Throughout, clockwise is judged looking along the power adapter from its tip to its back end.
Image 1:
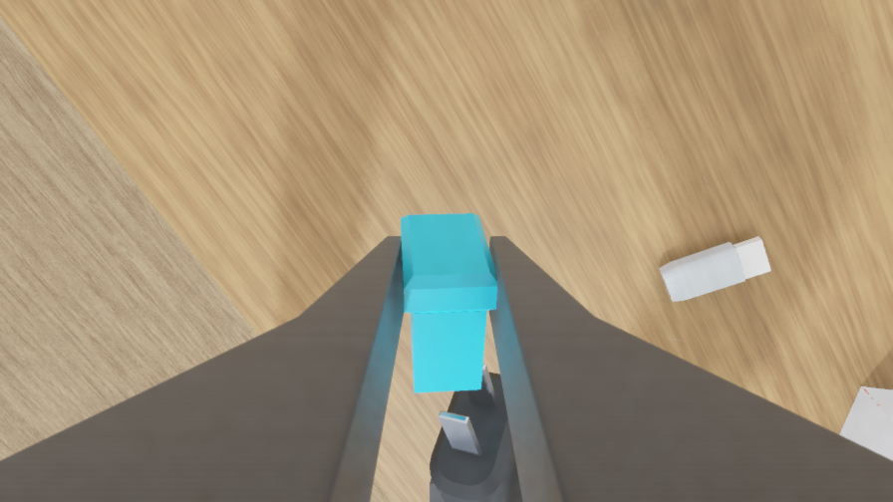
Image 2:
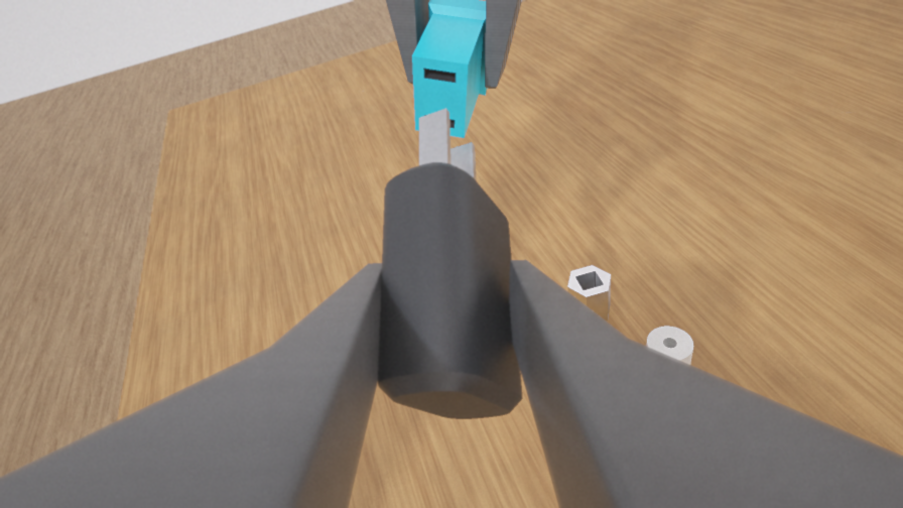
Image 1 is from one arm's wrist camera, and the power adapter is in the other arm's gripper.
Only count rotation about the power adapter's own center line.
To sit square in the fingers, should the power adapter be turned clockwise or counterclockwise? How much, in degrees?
Counterclockwise, 26°
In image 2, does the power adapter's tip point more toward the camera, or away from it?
Away
